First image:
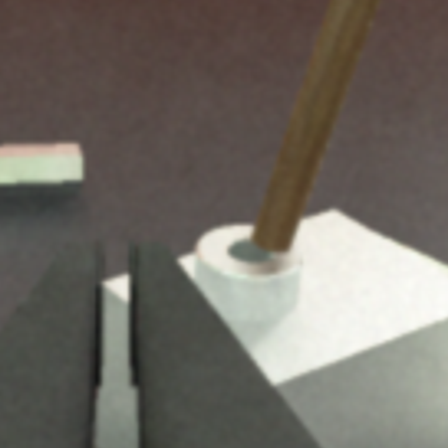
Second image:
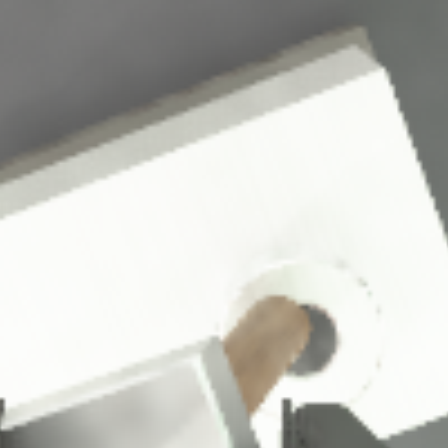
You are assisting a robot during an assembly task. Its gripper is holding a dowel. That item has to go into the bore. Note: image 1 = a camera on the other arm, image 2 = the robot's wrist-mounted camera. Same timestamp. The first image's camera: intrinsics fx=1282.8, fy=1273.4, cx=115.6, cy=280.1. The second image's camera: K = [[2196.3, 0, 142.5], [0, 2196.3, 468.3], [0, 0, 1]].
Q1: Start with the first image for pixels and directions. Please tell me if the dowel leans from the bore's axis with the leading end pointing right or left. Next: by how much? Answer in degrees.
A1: left, 11 degrees

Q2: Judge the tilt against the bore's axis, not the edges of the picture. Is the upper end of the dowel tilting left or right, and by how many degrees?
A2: Right, 11 degrees

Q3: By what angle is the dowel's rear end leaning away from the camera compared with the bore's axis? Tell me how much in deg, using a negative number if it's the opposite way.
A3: +4

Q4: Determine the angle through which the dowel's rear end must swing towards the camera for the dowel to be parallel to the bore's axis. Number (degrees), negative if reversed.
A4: +4

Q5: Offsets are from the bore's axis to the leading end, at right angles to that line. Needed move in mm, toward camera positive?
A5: -1 mm

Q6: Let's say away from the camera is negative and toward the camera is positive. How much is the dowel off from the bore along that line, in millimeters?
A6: +1 mm
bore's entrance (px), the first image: (250, 250)
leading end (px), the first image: (270, 243)
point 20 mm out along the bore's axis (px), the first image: (261, 147)
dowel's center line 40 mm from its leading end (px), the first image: (345, 28)
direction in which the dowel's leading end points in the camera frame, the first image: [-0.24, 0.85, 0.46]
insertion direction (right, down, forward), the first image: [-0.04, 0.86, 0.51]
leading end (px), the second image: (277, 327)
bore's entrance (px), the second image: (302, 341)
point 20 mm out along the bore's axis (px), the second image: (315, 379)
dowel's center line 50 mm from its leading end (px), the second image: (193, 428)
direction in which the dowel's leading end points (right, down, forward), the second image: [0.21, -0.24, 0.95]
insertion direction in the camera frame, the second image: [0.00, -0.26, 0.97]
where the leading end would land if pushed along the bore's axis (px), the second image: (276, 323)
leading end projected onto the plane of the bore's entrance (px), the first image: (269, 254)

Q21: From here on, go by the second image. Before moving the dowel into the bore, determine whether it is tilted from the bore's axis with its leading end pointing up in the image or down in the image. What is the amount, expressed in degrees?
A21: down, 1 degree

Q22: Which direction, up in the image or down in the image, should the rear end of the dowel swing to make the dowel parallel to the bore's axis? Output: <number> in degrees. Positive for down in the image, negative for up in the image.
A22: +1
